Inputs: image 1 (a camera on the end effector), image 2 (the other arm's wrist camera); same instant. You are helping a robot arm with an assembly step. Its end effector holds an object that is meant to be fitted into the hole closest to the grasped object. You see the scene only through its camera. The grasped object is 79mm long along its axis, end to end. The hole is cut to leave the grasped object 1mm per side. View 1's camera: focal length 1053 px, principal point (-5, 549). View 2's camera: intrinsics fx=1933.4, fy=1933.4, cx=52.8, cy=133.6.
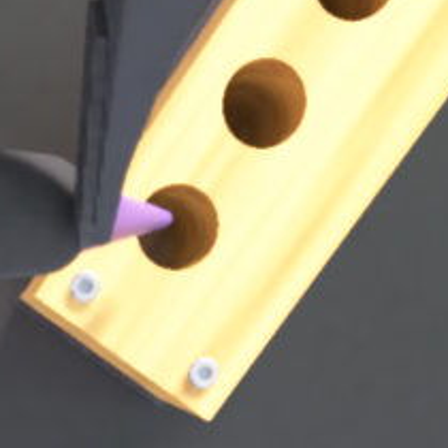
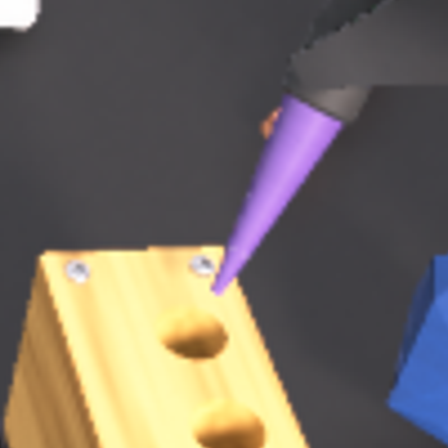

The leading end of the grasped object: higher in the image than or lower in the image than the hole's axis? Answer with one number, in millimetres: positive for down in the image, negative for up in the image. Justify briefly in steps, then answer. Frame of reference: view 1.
Tip at (164, 218), hole at (177, 227)
Gap along the axis ≈ 7.8 mm
Pushed straight in, it lands at (155, 223)
Its miss has a component of 4.2 px up in the image
Scale that way ≈ 6.81 px/mm
Offset = 4.2 / 6.81 = 0.6 mm
Final answer: -0.6

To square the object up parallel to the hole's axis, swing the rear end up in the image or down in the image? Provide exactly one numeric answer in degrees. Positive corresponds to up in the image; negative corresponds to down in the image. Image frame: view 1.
3
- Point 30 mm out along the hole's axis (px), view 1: (224, 209)
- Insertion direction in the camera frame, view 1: [-0.03, -0.22, 0.97]
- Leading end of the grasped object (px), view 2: (215, 293)
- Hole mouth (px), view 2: (190, 332)
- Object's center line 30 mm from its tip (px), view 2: (299, 137)
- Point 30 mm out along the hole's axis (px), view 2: (228, 202)
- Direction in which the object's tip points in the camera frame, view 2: [-0.45, 0.88, 0.14]
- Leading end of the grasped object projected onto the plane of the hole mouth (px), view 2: (205, 325)
